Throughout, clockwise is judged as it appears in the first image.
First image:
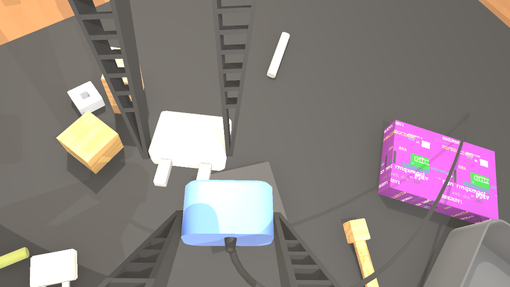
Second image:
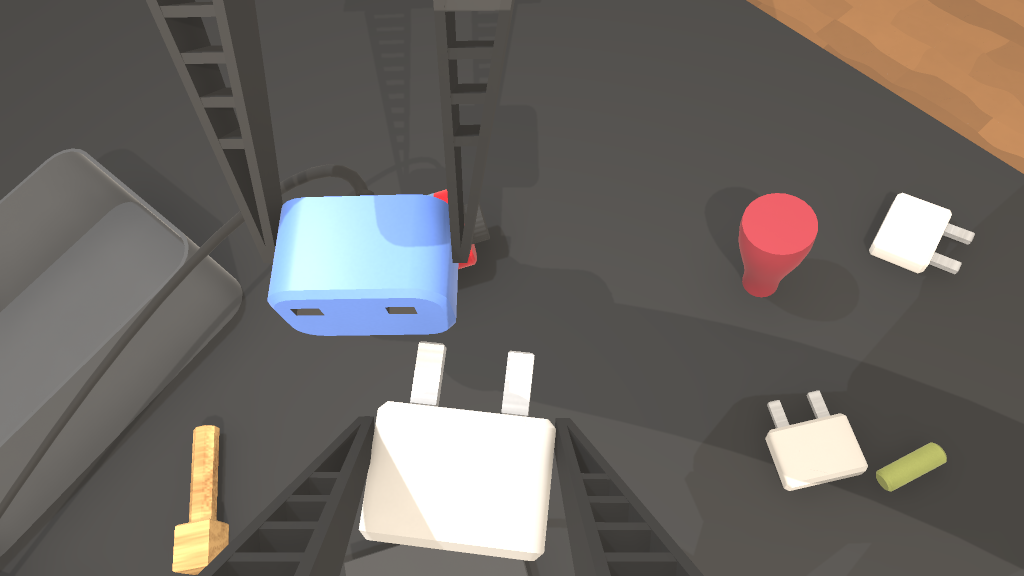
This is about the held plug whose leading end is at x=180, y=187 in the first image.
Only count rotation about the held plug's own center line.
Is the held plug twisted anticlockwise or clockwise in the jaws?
clockwise
